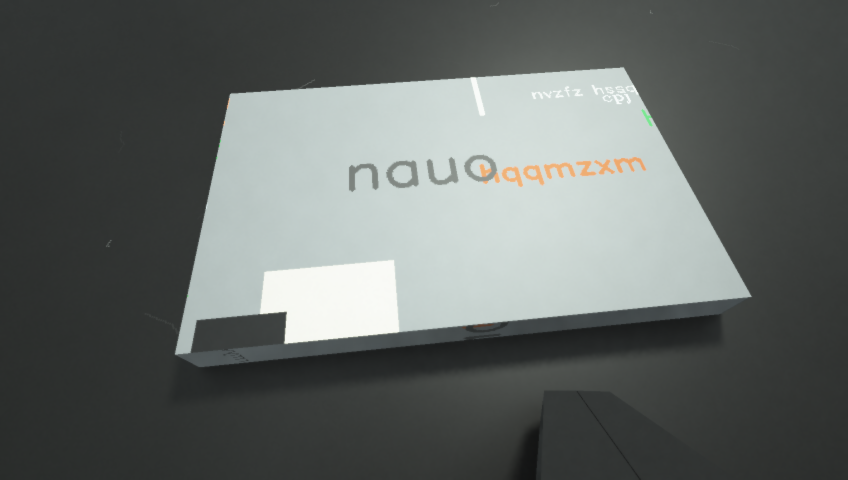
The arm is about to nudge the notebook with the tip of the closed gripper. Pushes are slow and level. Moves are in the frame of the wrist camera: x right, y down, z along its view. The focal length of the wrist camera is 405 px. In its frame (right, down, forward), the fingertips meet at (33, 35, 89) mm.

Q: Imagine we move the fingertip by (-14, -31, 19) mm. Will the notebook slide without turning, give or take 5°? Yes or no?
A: Yes

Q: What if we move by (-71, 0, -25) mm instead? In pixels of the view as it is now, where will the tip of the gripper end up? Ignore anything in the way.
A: (181, 464)

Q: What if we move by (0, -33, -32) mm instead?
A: (655, 259)
